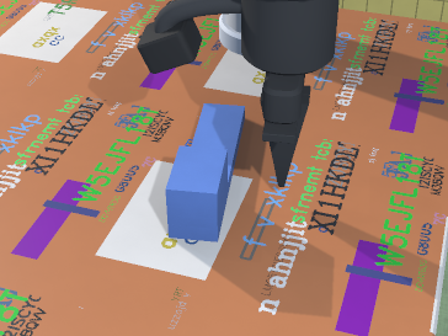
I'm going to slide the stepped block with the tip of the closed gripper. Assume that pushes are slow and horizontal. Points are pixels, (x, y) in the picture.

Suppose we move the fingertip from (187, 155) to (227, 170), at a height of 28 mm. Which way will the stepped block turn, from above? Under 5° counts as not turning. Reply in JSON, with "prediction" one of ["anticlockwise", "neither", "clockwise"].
{"prediction": "neither"}
